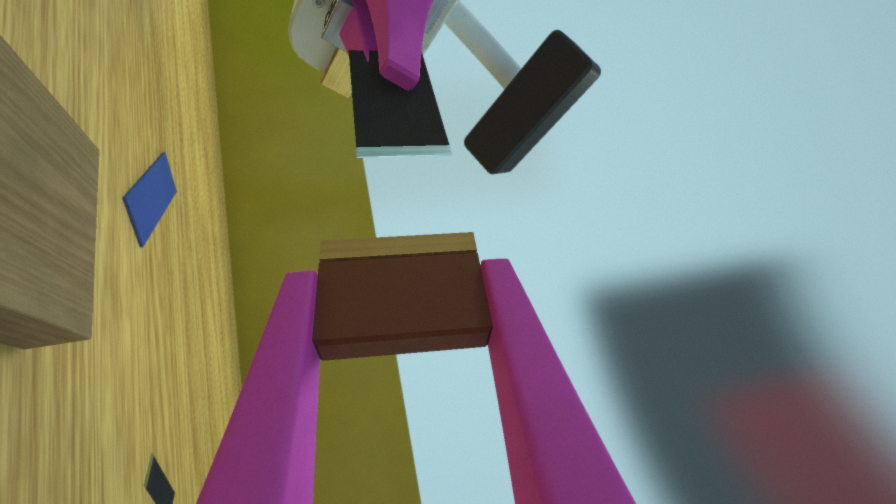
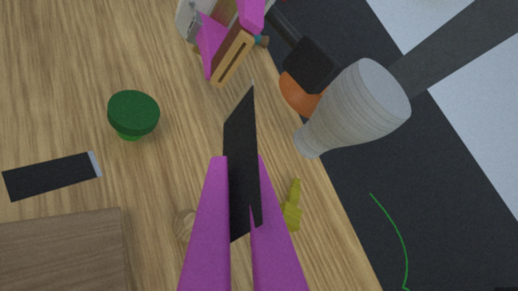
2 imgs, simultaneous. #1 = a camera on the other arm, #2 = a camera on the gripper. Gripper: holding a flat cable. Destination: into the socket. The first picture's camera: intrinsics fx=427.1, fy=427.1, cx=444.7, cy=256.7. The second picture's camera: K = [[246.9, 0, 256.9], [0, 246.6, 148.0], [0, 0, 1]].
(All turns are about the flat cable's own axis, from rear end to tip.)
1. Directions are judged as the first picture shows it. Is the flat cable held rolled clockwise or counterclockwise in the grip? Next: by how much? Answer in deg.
Counterclockwise, 30 degrees
